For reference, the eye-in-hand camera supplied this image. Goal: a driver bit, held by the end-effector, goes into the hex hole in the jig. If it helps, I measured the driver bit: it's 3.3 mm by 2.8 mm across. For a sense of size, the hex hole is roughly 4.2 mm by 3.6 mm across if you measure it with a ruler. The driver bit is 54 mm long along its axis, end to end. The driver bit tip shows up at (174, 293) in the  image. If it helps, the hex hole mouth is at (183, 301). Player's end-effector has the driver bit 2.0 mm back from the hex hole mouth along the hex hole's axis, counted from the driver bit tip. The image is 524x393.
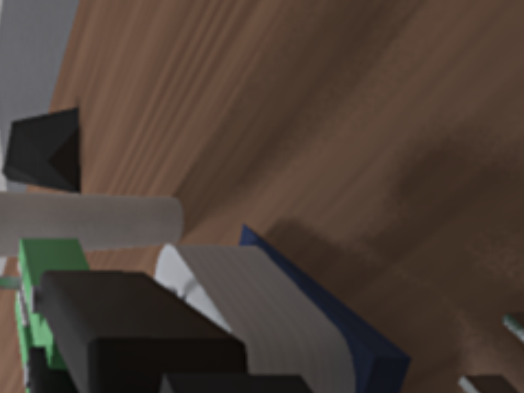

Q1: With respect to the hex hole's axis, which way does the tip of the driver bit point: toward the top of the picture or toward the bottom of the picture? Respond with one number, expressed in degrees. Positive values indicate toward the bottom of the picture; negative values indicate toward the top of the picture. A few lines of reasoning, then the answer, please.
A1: Tip at (174, 293)
30 mm back along its center line: (60, 286)
If it were straight, that would be at (54, 291)
The difference has a component of 5.4 px toward the top of the picture
At about 4.11 px/mm, that's 5.4 / 4.11 = 1.3 mm
Its tail end leans asin(1.3 / 30) = 2° that way, so its tip points toward the bottom of the picture
Answer: 2

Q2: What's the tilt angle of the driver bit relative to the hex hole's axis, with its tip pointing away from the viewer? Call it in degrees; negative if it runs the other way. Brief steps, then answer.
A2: If it were straight, the driver bit would be seen about 72° from end-on
It's seen about 61° from end-on
Its tail end leans 72 - 61 = 11° toward the viewer, so its tip points away from the viewer
Answer: 11

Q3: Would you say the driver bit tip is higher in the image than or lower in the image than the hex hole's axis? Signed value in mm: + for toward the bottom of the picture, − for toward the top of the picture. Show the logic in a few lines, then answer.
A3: Tip at (174, 293), hex hole at (183, 301)
Gap along the axis ≈ 2.0 mm
Pushed straight in, it lands at (182, 293)
Its miss has a component of 7.7 px toward the top of the picture
Scale that way ≈ 4.04 px/mm
Offset = 7.7 / 4.04 = 1.9 mm
Answer: -1.9

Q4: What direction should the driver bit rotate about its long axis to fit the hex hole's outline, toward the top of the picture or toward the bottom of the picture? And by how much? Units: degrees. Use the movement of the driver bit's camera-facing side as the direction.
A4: Hard to tell from this view: probably between 47° up and 30° down. A closer look or another angle would help.

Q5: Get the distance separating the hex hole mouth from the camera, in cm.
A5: 18.3 cm
